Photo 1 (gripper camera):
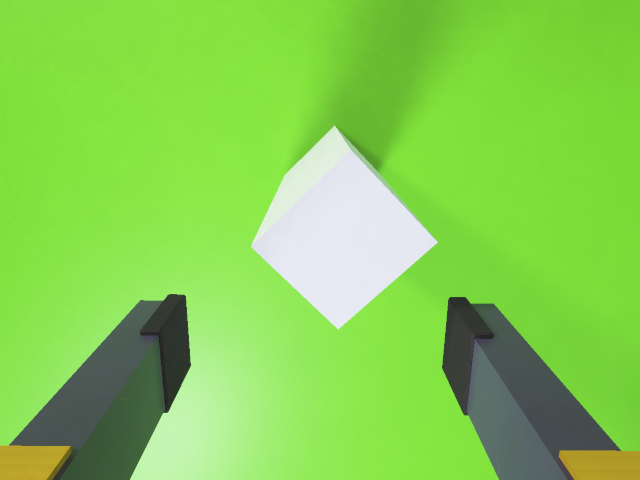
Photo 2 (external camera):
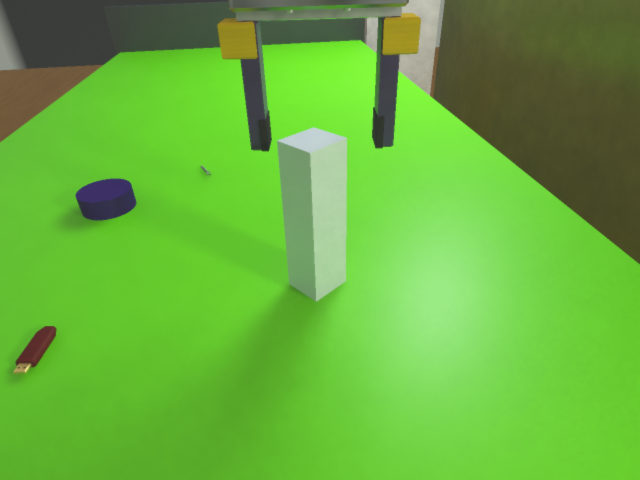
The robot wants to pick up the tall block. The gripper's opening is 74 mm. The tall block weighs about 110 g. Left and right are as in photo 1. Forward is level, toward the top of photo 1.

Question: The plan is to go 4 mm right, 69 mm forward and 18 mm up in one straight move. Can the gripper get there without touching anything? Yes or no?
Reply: Yes
